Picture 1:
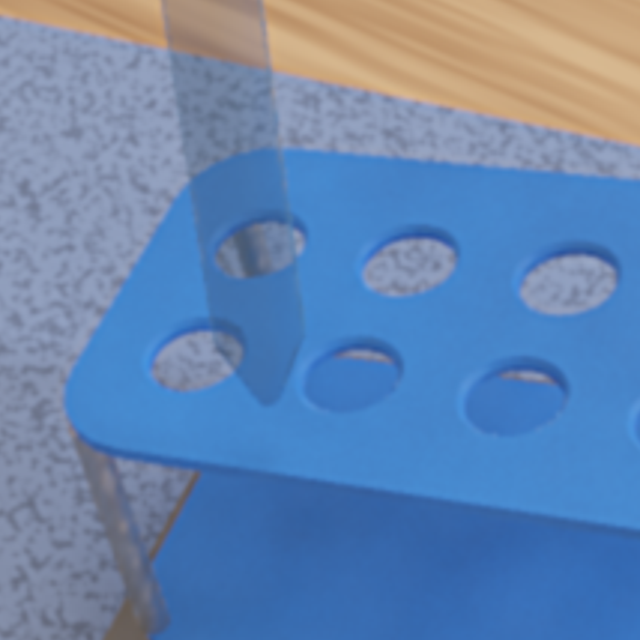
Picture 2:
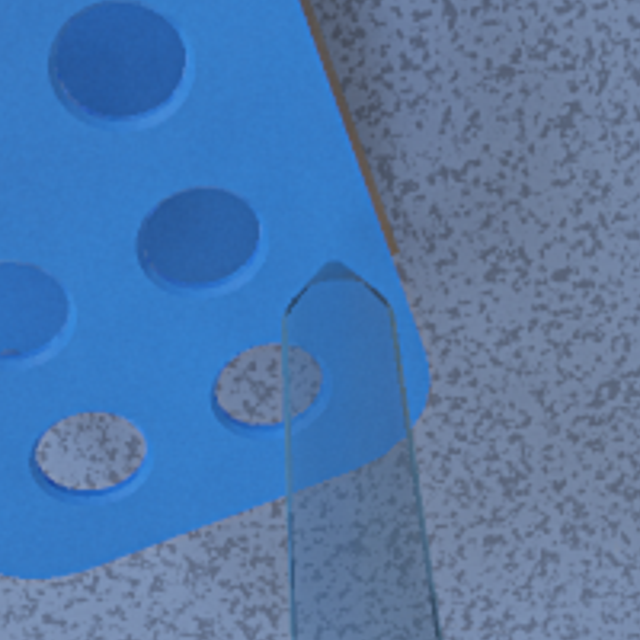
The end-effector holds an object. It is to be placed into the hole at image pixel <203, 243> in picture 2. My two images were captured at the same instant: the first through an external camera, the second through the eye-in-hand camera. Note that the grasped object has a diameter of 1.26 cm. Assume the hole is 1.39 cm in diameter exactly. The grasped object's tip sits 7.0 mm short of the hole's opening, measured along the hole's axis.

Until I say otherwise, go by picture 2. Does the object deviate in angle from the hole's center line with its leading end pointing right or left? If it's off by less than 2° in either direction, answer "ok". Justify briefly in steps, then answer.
Leading end at [333, 271]
50 mm back along its center line: [361, 580]
If it were straight, that would be at [438, 577]
The difference has a component of 75.5 px left
At about 11.44 px/mm, that's 75.5 / 11.44 = 6.6 mm
Its tail end leans asin(6.6 / 50) = 8° that way, so its leading end points right
So: Right
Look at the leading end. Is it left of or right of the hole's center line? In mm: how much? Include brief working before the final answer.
Leading end at [333, 271], hole at [203, 243]
Gap along the axis ≈ 7.0 mm
Pushed straight in, it lands at [322, 240]
Its miss has a component of 116.1 px right
Scale that way ≈ 8.45 px/mm
Offset = 116.1 / 8.45 = 13.7 mm
So: 13.7 mm right
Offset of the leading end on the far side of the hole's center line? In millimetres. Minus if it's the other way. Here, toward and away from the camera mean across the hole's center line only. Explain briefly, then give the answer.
Picture 2: leading end at [333, 271], hole at [203, 243]
Picture 1: leading end at [268, 399], hole at [348, 374]
Let g be the gap along the axis, d the offset away from picture 2's camera, and s the offset to the right in picture 2
s ≈ 13.7 mm
In picture 2 it looks 6.2 mm out along the axis: 0.53 g + 0.84 d - 0.06 s = 6.2
In picture 1 it looks -11.5 mm across the axis (right is positive): -0.79 d - 0.61 s = -11.5
Solving: g = 6.9 mm, d = 4.0 mm
So: 4.0
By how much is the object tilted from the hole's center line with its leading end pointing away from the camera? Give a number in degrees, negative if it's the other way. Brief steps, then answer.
If it were straight, the object would be seen about 35° from end-on
It's seen about 33° from end-on
Its tail end leans 35 - 33 = 2° closer to the camera, so its leading end points farther from the camera
So: 2
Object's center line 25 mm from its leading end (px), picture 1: [247, 251]
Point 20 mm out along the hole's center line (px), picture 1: [320, 269]
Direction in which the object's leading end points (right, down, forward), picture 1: [0.16, 0.82, 0.55]
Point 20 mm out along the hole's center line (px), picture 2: [224, 342]
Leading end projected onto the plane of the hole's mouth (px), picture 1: [279, 434]
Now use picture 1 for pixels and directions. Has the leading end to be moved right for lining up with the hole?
Yes
